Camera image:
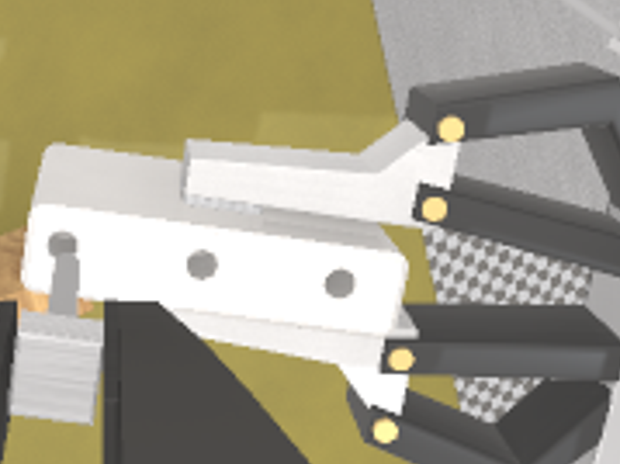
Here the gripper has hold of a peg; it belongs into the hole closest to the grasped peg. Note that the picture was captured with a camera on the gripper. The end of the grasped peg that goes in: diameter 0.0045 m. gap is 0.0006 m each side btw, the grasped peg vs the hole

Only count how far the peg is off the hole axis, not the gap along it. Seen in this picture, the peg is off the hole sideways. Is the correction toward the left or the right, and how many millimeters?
Toward the left, 1.1 mm
